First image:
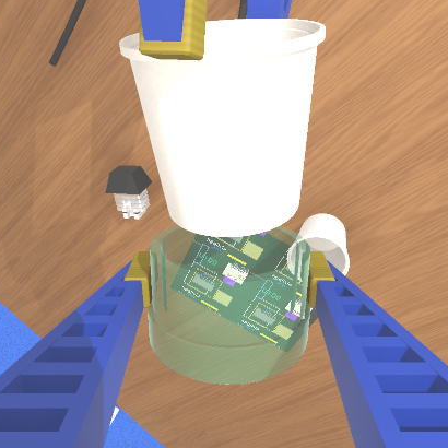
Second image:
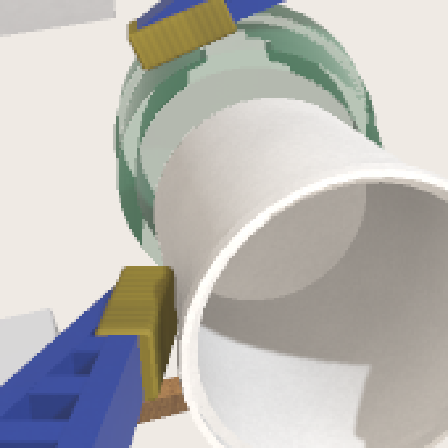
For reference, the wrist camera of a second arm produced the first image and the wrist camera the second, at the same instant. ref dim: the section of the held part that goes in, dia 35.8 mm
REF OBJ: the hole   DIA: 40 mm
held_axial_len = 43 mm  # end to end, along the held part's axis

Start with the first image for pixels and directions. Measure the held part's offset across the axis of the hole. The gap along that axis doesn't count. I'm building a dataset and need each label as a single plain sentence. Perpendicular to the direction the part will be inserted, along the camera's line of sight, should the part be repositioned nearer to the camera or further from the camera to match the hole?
It should be repositioned further from the camera.
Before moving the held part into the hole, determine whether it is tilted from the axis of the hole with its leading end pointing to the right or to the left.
right
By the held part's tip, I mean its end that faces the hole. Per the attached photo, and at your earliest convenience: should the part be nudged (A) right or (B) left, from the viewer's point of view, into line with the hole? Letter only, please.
B
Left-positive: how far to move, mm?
0.7 mm
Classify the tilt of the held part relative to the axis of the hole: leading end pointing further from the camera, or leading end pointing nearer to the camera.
further
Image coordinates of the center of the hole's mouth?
(230, 244)
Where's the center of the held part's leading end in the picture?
(233, 201)
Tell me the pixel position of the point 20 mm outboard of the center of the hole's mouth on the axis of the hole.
(231, 177)
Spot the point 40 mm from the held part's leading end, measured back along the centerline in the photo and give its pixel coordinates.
(222, 46)
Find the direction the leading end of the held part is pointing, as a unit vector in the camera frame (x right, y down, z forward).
[0.07, 0.85, 0.53]
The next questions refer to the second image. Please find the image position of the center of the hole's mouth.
(254, 179)
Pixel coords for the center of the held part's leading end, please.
(265, 204)
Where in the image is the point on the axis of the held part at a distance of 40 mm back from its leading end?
(351, 326)
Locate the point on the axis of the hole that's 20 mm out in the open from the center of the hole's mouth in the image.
(261, 228)
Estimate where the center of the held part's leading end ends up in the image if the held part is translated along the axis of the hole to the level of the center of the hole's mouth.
(260, 173)
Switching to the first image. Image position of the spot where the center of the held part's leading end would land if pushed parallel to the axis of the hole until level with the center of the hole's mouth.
(232, 246)
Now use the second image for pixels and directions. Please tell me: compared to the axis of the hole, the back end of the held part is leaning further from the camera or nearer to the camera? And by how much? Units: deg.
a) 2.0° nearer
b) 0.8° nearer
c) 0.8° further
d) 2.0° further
d
